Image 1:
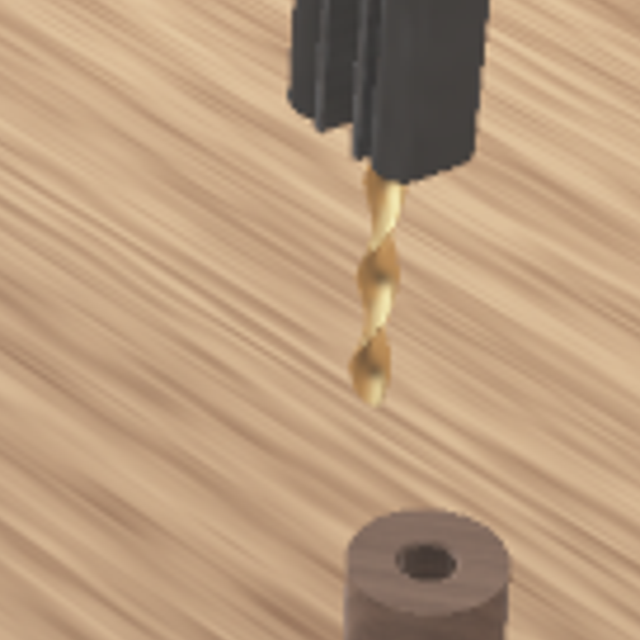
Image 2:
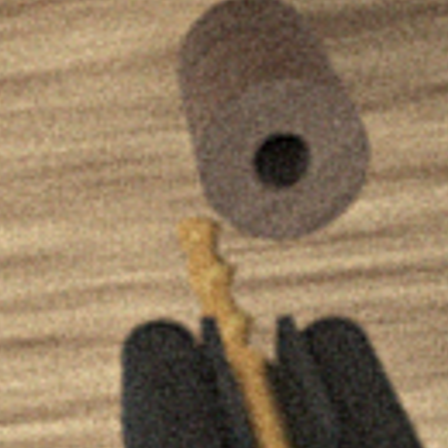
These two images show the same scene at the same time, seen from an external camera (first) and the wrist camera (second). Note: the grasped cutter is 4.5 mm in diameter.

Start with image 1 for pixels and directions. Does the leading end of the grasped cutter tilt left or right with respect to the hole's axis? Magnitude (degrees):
Left, 3°

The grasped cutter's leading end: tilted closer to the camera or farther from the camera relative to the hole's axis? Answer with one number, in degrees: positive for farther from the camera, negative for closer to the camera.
-1

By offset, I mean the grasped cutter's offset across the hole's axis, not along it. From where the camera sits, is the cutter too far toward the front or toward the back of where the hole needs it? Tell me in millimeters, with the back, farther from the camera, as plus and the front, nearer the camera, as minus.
+7.2 mm

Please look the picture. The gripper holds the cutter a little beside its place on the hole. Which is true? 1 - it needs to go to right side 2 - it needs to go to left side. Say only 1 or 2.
1

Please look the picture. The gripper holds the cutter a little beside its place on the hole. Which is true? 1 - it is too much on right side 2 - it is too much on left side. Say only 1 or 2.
2
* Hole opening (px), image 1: [428, 560]
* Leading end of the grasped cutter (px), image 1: [367, 394]
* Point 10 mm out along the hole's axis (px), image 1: [431, 485]
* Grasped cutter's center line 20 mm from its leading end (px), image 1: [381, 230]
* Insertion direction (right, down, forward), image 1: [-0.09, 0.68, 0.73]
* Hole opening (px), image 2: [283, 161]
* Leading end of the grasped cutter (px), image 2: [199, 227]
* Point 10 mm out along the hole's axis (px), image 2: [297, 196]
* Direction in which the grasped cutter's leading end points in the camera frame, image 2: [0.01, -0.43, 0.90]
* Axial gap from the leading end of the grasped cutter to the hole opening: 15.9 mm
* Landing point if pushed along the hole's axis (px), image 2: [187, 168]
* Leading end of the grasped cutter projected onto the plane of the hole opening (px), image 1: [365, 515]
